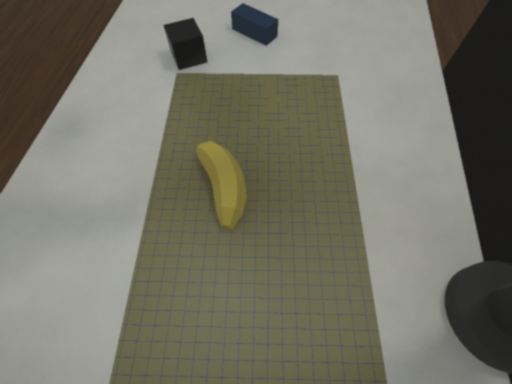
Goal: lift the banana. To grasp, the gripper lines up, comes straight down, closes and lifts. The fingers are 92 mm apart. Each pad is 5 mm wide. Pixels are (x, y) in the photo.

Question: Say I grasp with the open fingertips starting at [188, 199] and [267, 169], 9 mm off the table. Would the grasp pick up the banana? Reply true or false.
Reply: true
